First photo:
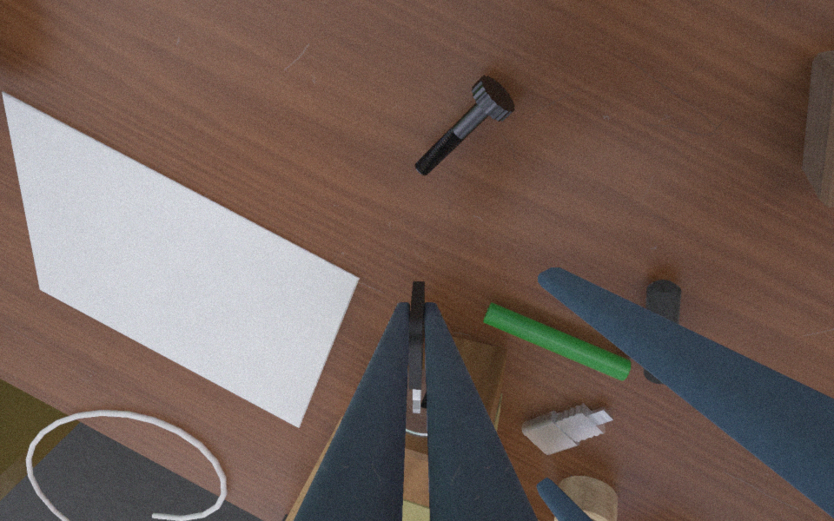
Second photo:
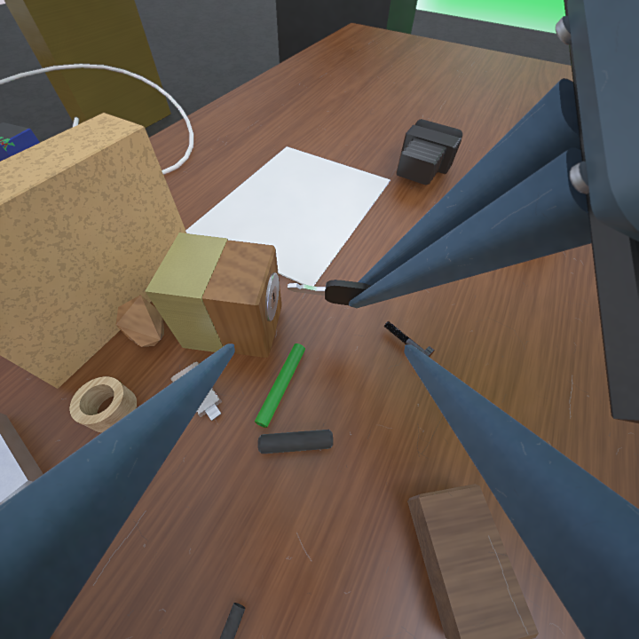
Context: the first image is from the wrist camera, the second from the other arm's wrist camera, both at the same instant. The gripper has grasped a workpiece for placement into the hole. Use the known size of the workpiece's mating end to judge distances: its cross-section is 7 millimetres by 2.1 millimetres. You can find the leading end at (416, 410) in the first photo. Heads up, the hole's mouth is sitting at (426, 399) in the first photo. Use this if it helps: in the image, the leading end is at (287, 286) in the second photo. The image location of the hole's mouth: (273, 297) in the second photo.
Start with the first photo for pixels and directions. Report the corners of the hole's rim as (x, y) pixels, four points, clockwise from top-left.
(426, 389), (433, 391), (426, 409), (419, 407)
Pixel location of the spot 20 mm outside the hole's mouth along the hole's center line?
(427, 356)
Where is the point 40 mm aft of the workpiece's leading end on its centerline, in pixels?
(417, 309)
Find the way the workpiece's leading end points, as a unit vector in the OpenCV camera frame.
[0.00, 0.80, 0.59]
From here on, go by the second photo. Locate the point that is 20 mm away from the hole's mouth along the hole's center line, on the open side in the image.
(310, 302)
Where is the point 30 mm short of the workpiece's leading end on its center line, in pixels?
(345, 293)
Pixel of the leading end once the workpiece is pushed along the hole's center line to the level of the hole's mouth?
(271, 284)
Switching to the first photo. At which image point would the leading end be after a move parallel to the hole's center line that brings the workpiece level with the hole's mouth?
(416, 427)
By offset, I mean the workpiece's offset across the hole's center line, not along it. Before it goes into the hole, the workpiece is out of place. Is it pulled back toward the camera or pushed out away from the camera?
Pulled back
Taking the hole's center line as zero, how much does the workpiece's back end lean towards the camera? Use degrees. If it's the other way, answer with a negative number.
0
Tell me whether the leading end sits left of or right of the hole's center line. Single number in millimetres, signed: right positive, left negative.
-3.0
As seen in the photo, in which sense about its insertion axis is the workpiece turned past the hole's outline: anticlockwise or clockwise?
anticlockwise
